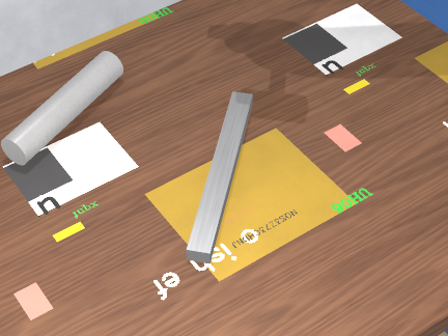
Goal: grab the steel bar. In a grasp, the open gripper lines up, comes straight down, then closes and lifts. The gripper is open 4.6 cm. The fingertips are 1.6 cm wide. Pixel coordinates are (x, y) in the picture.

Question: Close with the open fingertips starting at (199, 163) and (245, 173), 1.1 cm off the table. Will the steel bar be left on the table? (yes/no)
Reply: no
